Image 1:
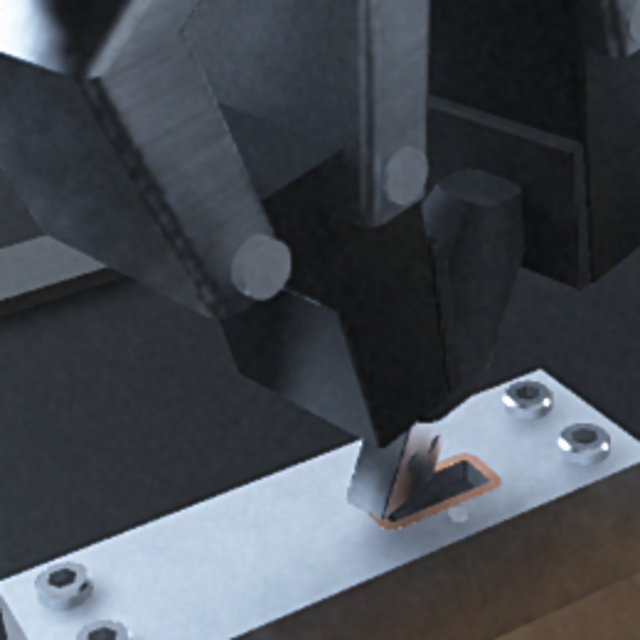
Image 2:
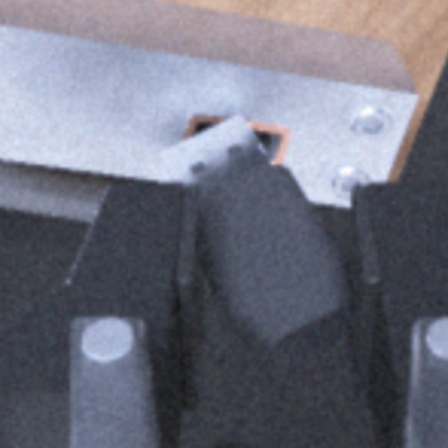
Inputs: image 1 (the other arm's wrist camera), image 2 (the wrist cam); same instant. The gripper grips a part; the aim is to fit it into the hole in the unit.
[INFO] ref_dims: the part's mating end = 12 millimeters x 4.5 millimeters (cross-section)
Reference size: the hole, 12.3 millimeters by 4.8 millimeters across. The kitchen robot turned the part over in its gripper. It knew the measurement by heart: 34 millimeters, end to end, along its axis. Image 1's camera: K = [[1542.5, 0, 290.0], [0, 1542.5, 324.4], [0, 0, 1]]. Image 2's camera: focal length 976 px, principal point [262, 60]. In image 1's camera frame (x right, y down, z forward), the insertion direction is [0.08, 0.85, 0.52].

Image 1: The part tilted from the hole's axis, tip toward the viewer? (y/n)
Yes

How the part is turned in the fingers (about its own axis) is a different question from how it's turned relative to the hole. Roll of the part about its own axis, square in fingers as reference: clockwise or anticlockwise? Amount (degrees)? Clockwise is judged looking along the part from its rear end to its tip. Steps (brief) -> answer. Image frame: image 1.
Across its tip, its midline runs from [370, 481] to [408, 499]
Square in the fingers, that would run from [373, 479] to [405, 501]
So it's rolled about 14° anticlockwise
=> Anticlockwise, 14 degrees

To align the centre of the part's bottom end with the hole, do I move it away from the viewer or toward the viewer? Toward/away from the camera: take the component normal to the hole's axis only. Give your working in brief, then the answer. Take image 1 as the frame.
Image 1: tip at [389, 490], hole at [429, 490]
Image 2: tip at [204, 142], hole at [236, 141]
Let g be the gap along the axis, d the offset away from image 1's camera, and s the offset to the right in image 1
s ≈ -4.1 mm
In image 1 it looks 0.1 mm out along the axis: 0.79 g + 0.61 d + 0.01 s = 0.1
In image 2 it looks -0.5 mm out along the axis: 0.58 g - 0.5 d + 0.64 s = -0.5
Solving: g = 1.8 mm, d = -2.1 mm
=> Away

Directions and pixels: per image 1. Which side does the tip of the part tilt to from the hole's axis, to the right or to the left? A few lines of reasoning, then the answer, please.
Tip at [389, 490]
30 mm back along its center line: [468, 224]
If it were straight, that would be at [374, 232]
The difference has a component of 95.3 px to the right
At about 10.73 px/mm, that's 95.3 / 10.73 = 8.9 mm
Its rear end leans asin(8.9 / 30) = 17° that way, so its tip points to the left
=> Left

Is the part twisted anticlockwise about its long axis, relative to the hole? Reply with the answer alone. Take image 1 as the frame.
Yes

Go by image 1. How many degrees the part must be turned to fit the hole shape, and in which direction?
31° clockwise

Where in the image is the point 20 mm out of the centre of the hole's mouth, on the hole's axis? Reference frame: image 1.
[422, 327]

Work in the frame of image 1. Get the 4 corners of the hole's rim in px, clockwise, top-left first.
[367, 499], [465, 459], [491, 481], [391, 523]

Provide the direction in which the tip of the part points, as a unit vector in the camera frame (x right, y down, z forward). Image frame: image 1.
[-0.22, 0.88, 0.42]

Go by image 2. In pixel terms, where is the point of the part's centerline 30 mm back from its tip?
[298, 310]

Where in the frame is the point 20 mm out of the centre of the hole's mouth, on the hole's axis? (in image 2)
[251, 236]

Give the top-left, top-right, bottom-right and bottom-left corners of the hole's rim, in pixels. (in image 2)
[196, 120], [283, 133], [274, 161], [189, 149]

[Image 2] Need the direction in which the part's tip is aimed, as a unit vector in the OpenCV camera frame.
[-0.39, -0.57, 0.72]

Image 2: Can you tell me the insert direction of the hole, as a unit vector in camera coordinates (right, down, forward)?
[-0.11, -0.50, 0.86]

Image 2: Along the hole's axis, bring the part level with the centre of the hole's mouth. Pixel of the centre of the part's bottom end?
[204, 134]

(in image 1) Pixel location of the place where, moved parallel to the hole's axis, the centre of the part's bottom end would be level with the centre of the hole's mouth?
[390, 504]
